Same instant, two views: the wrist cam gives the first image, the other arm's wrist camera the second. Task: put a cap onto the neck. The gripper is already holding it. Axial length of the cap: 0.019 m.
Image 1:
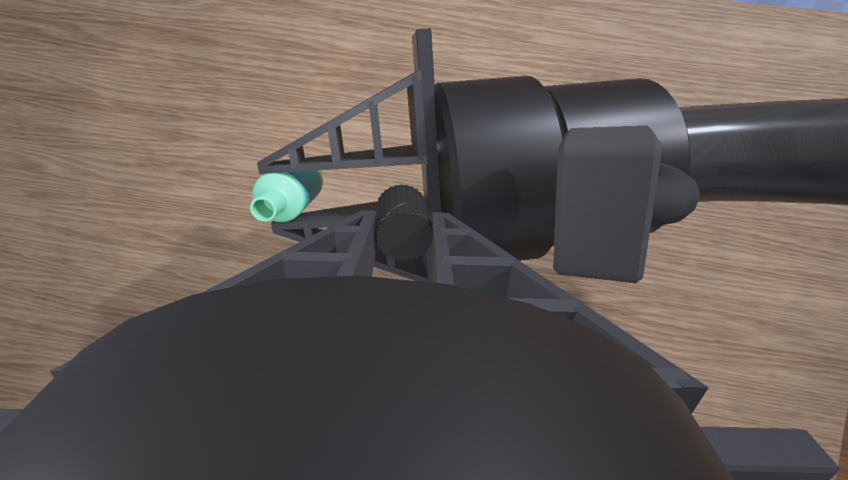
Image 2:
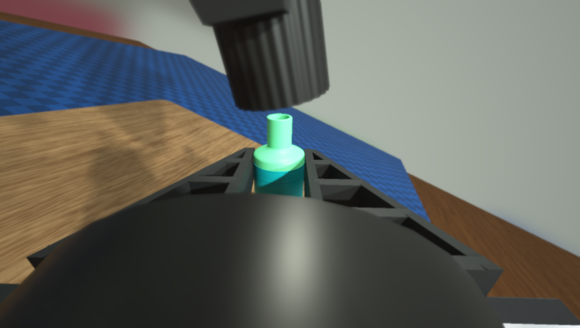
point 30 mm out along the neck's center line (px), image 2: [280, 33]
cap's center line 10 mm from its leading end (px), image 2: [269, 31]
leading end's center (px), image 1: [401, 207]
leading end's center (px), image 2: [281, 94]

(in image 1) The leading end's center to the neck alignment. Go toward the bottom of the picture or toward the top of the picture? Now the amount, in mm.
down, 6.9 mm

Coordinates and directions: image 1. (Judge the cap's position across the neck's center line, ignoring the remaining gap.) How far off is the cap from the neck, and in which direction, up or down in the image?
6.9 mm up
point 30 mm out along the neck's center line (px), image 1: [224, 238]
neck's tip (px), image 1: [262, 209]
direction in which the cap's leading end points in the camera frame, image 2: [0.18, 0.86, 0.48]
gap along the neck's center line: 18.6 mm
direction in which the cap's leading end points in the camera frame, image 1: [-0.10, -0.53, 0.84]
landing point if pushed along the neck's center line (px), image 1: [404, 192]
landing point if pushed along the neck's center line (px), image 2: [280, 186]

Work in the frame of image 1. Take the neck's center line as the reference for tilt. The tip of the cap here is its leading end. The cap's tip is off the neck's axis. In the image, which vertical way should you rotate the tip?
Down

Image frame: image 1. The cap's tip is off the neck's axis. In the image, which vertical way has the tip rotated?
Up
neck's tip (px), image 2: [279, 116]

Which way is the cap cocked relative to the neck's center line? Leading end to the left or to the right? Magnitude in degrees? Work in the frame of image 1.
left, 6 degrees

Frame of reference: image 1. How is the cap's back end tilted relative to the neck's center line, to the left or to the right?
right

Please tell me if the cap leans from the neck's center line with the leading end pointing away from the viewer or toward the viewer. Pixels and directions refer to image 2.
away

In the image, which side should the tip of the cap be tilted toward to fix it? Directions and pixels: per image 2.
Left

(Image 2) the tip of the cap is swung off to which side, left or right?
right

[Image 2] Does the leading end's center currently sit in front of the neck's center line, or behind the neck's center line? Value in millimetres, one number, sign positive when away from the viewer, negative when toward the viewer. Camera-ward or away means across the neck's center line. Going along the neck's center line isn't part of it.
-55.1

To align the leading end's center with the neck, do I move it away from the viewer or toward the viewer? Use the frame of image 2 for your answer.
away
